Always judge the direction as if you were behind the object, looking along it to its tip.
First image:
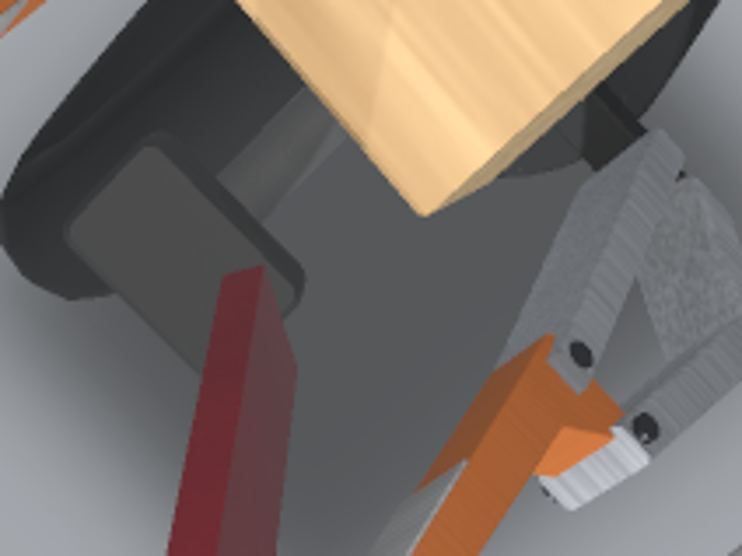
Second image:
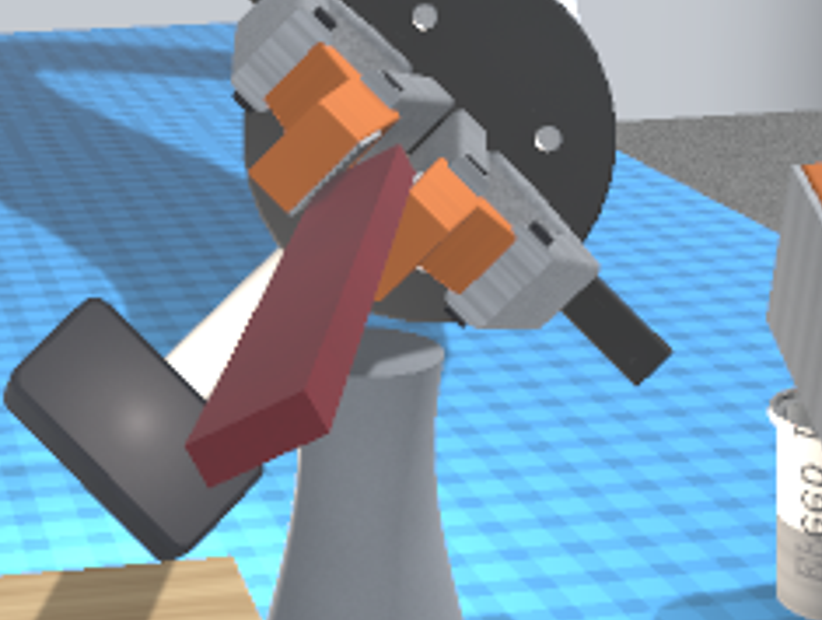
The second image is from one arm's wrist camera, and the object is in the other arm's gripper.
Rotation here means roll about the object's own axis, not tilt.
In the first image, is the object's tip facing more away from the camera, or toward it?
away
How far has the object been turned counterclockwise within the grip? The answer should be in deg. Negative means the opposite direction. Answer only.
18
